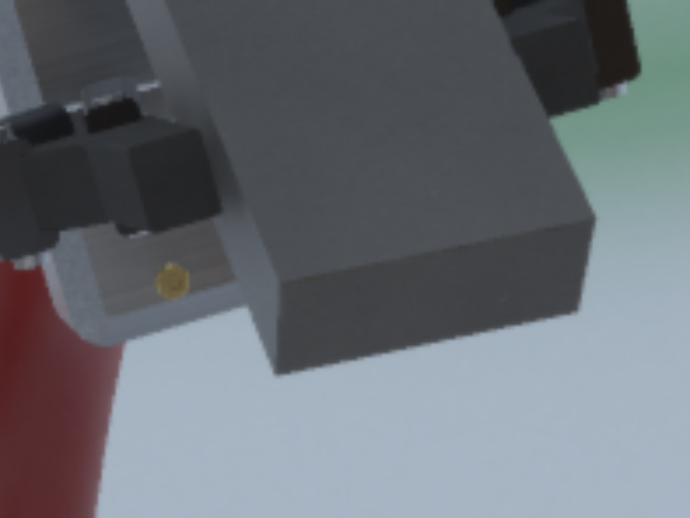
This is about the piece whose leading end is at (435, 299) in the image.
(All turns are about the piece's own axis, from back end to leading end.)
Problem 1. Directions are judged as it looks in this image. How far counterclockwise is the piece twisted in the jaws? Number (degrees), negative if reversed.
-6

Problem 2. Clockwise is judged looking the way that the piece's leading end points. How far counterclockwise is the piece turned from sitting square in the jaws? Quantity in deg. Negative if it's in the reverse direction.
6

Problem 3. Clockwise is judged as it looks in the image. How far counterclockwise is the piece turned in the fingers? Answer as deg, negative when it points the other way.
-6
